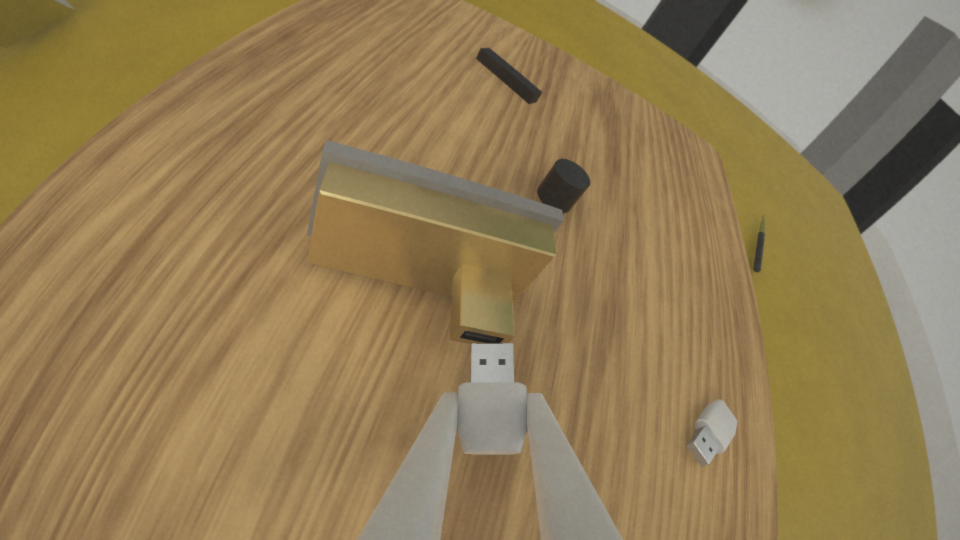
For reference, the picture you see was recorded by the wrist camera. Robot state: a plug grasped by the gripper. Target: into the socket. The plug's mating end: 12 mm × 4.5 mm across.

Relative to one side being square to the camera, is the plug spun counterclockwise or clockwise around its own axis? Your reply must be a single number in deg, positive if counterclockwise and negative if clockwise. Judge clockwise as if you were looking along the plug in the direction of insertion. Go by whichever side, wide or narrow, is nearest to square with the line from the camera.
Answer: -0.2

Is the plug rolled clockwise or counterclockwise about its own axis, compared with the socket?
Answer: counterclockwise

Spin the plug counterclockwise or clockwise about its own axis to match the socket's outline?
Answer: clockwise

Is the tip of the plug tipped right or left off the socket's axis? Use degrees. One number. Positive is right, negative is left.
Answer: 0.8

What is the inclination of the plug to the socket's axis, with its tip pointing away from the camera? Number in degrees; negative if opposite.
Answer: -6.6

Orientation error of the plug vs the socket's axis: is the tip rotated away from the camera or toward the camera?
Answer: toward
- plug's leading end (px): x=492, y=345
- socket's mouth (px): x=481, y=338
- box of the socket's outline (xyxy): [459, 330, 504, 345]
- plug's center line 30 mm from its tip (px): x=492, y=449
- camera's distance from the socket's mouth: 13.5 cm
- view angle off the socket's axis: 61.6 degrees
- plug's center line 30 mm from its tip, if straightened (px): x=493, y=447
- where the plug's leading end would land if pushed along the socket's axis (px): x=492, y=336
